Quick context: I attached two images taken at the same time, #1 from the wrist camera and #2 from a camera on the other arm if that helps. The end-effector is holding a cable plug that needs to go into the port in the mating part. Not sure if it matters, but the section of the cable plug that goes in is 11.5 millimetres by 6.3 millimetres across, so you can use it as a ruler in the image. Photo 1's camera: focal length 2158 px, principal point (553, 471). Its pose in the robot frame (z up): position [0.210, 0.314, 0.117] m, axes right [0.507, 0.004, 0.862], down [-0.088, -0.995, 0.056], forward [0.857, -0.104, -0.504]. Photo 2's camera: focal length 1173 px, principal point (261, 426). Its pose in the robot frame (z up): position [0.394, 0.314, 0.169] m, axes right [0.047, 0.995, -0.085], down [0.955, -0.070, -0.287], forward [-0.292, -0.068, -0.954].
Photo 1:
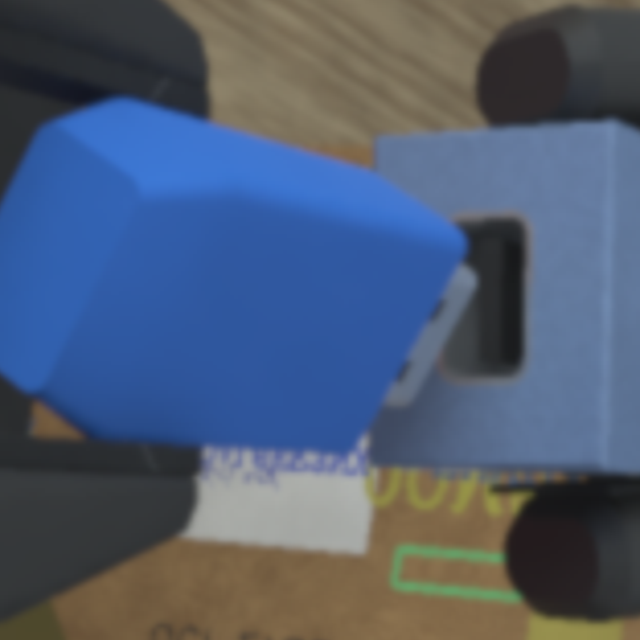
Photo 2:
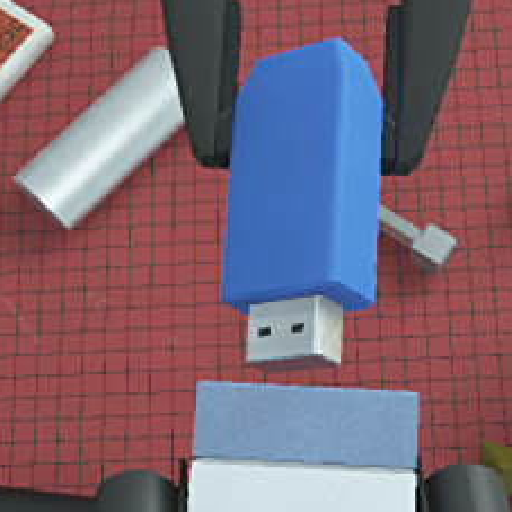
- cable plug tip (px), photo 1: (413, 323)
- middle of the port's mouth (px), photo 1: (485, 298)
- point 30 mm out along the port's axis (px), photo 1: (265, 251)
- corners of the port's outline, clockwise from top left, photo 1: (446, 220), (527, 216), (524, 377), (443, 378)
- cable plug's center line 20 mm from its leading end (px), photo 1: (263, 296)
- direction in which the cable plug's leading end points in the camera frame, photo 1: [0.43, 0.02, 0.90]
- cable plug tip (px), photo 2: (292, 365)
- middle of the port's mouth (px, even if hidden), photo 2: (308, 405)
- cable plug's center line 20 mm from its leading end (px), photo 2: (301, 218)
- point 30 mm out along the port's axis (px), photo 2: (321, 181)
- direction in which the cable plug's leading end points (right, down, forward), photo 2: [-0.06, 0.98, -0.20]
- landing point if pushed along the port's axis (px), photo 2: (289, 409)
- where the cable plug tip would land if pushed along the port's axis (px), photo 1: (451, 330)
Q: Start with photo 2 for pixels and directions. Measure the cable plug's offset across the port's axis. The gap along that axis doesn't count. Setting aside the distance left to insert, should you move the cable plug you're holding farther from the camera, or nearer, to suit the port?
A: Nearer
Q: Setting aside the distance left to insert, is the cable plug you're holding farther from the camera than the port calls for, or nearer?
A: Farther
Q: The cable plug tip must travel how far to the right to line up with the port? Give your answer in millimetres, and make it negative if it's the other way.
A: 2.3
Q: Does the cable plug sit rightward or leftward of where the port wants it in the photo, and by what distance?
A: Leftward, 2.3 mm
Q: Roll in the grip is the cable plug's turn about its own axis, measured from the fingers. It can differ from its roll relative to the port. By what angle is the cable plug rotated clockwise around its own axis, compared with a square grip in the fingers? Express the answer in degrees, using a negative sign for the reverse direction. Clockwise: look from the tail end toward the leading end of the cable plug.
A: 32
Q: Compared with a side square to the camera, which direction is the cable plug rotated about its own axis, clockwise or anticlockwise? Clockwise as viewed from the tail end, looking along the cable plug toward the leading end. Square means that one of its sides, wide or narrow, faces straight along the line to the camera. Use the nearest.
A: clockwise
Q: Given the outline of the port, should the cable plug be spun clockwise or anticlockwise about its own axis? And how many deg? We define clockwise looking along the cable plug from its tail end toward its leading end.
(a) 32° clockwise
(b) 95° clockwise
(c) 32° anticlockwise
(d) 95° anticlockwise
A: c
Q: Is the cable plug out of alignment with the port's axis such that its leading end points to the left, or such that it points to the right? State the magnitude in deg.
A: 0°
